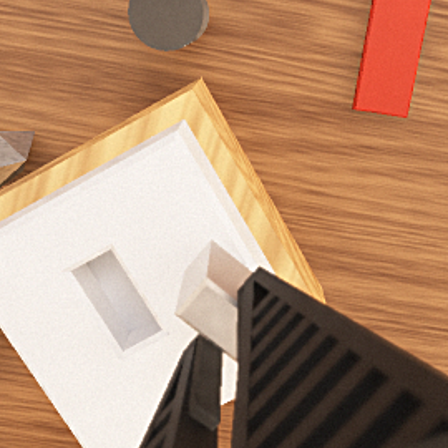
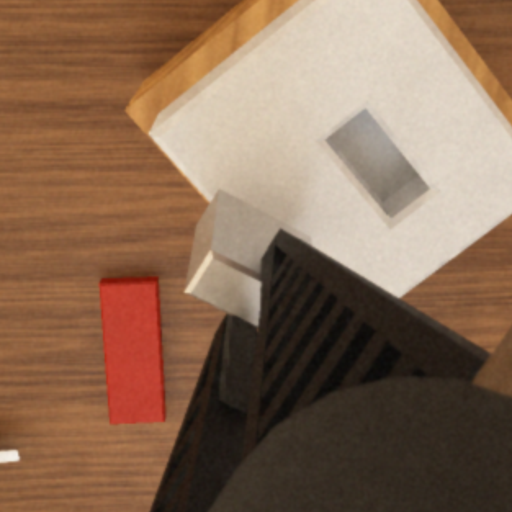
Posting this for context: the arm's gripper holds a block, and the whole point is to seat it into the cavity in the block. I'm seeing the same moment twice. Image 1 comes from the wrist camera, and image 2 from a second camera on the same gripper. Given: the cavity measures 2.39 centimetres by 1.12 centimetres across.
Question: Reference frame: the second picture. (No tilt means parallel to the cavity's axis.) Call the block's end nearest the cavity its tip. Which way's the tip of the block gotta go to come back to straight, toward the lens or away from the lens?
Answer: Away

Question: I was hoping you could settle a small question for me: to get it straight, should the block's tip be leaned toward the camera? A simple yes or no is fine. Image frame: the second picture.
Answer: No

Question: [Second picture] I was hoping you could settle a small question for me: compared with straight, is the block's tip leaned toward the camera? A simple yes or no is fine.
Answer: Yes

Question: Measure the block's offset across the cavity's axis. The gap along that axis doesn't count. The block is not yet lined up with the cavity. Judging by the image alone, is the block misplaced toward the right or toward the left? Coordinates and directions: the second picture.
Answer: Toward the left

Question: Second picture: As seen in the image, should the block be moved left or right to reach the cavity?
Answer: Right

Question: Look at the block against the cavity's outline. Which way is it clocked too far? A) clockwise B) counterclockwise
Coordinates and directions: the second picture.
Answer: B

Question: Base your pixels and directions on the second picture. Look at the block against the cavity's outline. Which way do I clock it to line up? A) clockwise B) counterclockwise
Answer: A

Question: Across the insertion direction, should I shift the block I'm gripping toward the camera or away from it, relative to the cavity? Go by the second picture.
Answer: I should shift it toward the camera.

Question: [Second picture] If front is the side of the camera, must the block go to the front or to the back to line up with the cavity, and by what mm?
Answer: To the front, 5.4 mm.

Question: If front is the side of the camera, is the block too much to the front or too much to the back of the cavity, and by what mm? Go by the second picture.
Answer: Too much to the back, 5.4 mm.
